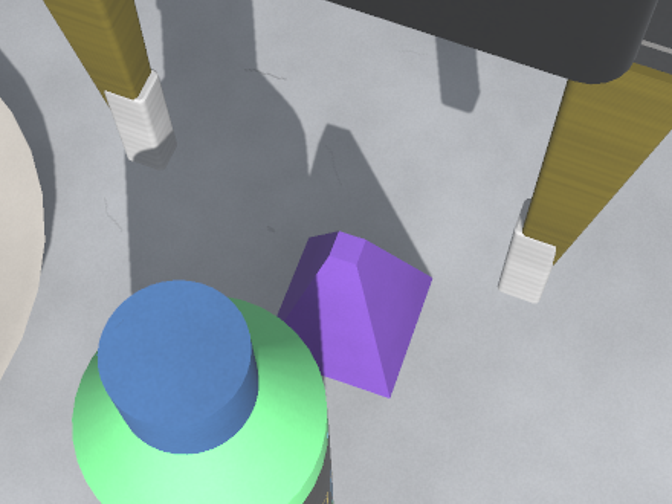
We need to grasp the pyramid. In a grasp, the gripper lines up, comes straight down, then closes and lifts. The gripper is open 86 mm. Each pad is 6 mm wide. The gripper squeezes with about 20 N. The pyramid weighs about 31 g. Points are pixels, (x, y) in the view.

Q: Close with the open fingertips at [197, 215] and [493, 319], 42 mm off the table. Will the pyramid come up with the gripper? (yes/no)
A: yes
